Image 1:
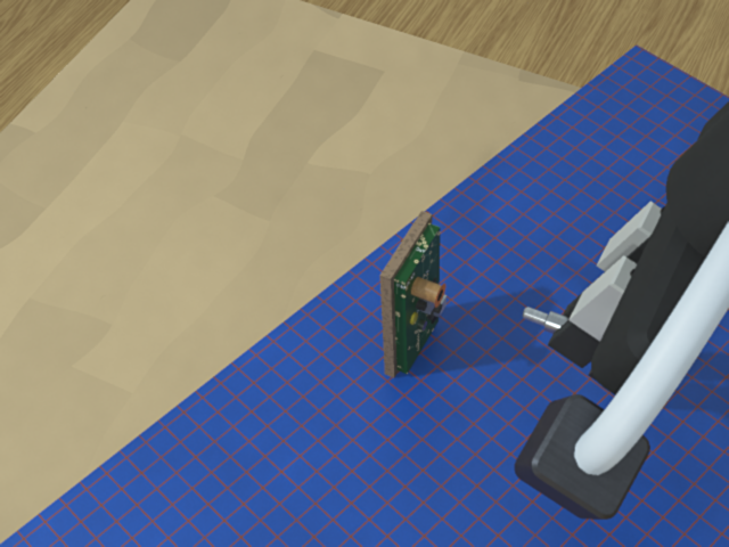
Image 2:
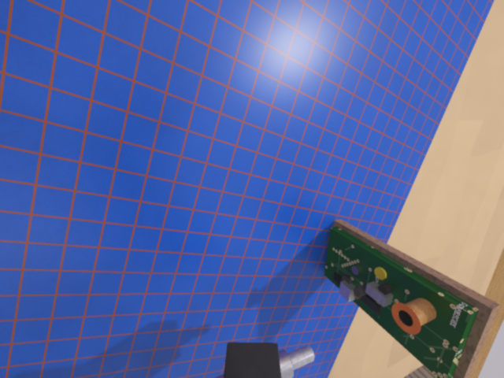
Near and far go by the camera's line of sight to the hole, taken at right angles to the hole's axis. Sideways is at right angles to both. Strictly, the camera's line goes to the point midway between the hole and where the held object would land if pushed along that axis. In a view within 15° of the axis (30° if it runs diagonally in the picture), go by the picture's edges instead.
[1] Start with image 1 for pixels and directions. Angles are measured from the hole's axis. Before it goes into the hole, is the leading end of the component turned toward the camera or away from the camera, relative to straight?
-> toward

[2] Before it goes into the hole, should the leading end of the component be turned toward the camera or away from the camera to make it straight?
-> away

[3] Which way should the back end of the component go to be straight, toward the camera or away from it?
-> Toward the camera, by 3°.

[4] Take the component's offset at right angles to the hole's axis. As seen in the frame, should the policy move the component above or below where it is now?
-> Below

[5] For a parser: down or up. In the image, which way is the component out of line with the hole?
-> up

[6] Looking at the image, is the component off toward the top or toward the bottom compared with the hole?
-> It's off toward the top of the image.

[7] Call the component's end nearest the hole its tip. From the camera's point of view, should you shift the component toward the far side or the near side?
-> The near side
